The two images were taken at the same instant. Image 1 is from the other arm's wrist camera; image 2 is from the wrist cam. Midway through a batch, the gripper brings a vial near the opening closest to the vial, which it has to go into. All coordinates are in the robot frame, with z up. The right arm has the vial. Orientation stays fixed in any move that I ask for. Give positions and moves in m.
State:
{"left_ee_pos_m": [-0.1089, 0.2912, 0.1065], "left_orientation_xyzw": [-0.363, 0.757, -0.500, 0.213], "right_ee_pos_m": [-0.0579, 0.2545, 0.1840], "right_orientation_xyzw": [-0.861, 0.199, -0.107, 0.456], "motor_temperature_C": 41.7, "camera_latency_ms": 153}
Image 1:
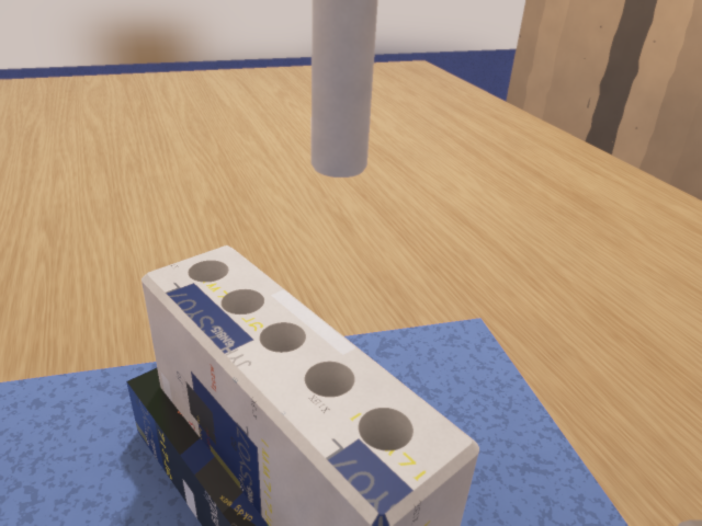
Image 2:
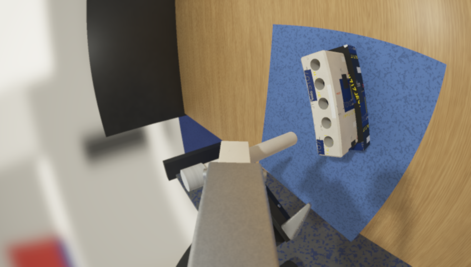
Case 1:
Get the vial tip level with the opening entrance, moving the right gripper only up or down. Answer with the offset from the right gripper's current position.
[0.0000, 0.0000, -0.0561]
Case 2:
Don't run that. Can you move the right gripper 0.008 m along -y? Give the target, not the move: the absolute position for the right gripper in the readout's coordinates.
[-0.0579, 0.2465, 0.1840]
